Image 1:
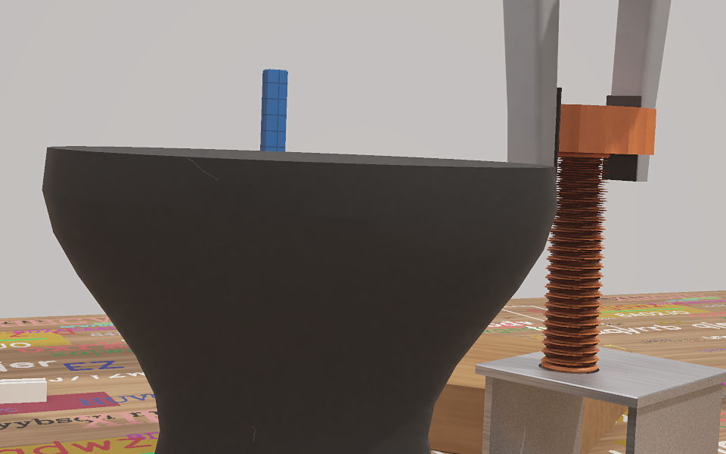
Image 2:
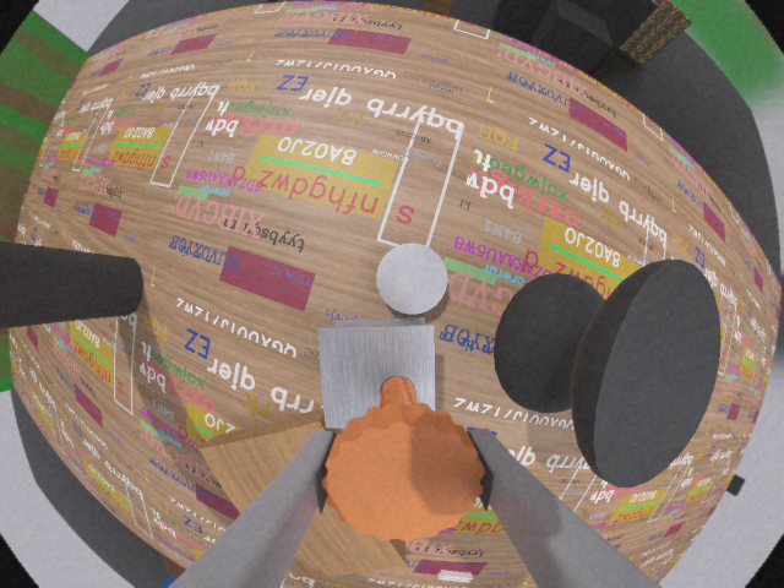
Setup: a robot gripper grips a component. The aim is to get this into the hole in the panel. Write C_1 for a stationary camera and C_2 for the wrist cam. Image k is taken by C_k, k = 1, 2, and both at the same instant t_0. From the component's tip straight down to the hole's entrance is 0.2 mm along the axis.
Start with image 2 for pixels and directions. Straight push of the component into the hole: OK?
Yes. It's lined up and straight, so slide it straight in.
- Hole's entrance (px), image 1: [568, 367]
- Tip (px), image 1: [569, 367]
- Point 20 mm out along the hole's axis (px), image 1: [572, 309]
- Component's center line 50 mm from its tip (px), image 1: [577, 222]
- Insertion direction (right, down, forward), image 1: [-0.04, 1.00, 0.08]
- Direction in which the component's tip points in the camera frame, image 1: [-0.04, 1.00, 0.08]
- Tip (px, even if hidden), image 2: [397, 392]
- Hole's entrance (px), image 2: [397, 392]
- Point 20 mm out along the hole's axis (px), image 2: [398, 405]
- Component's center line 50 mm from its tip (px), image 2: [400, 432]
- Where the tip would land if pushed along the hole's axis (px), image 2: [397, 392]
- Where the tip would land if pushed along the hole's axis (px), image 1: [569, 367]

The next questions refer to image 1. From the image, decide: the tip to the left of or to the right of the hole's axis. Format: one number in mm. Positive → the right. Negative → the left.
0.1
